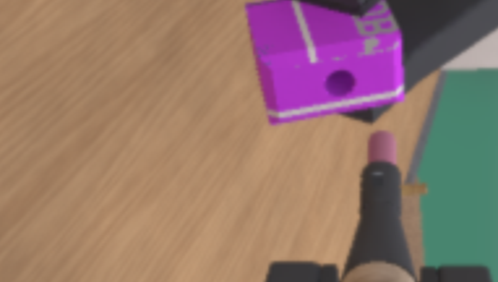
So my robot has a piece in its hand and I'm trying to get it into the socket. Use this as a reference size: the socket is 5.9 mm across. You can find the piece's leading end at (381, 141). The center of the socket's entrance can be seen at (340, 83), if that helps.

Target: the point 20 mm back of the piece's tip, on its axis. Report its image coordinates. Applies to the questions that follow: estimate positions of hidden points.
(380, 209)
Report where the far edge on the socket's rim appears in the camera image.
(344, 95)
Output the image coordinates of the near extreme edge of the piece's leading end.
(377, 130)
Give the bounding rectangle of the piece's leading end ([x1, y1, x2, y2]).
[368, 129, 395, 152]
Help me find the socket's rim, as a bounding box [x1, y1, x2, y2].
[324, 70, 355, 97]
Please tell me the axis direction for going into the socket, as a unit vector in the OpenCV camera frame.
[-0.20, -0.64, 0.74]
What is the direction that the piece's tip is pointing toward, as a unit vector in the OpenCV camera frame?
[0.04, -0.67, 0.75]
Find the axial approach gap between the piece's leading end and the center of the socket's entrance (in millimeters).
11.6 mm
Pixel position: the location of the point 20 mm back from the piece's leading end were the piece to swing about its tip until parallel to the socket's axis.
(408, 207)
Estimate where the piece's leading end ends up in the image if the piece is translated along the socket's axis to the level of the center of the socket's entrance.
(368, 107)
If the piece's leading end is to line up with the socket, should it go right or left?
Left
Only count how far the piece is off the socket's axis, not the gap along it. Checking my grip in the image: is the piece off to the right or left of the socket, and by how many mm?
Right, 3.4 mm
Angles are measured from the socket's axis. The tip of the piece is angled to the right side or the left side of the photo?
It is angled to the right side.
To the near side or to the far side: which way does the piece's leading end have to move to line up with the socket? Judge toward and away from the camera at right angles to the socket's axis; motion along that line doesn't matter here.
Near side
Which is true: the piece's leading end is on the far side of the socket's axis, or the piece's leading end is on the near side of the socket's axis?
Far side
